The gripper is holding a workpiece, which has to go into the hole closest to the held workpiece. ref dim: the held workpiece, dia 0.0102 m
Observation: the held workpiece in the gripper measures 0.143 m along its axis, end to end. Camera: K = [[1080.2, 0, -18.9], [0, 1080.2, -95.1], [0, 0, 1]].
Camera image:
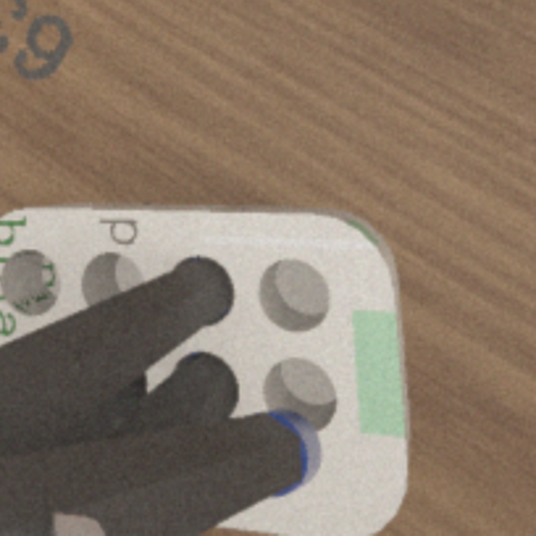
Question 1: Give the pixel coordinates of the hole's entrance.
(299, 395)

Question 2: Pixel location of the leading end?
(286, 447)

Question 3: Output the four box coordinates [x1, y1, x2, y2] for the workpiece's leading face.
[257, 416, 315, 480]

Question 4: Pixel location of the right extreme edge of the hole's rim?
(336, 398)

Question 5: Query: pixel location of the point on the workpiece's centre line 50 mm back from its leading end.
(201, 477)

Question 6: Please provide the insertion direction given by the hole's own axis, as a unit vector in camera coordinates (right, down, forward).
[0.37, 0.21, 0.90]

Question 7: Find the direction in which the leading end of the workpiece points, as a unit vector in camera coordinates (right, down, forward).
[0.41, 0.36, 0.84]

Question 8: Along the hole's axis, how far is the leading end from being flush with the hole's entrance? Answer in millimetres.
Can't tell exactly from nearly end-on: roughly 2 to 22 mm. A look from the side would settle it.

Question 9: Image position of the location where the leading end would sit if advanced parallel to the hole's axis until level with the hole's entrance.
(296, 426)

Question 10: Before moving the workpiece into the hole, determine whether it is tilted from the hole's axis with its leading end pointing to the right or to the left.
Right

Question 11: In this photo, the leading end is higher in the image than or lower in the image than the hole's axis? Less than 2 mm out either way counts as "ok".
Lower

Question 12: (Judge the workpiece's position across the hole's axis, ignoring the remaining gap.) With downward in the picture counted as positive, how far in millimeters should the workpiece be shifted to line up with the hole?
-4.4 mm

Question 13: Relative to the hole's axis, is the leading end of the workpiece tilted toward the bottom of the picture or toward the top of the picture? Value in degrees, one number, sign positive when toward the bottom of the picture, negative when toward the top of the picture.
9

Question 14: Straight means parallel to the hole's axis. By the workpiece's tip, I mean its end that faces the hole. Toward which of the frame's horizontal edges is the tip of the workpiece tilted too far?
Toward the bottom edge
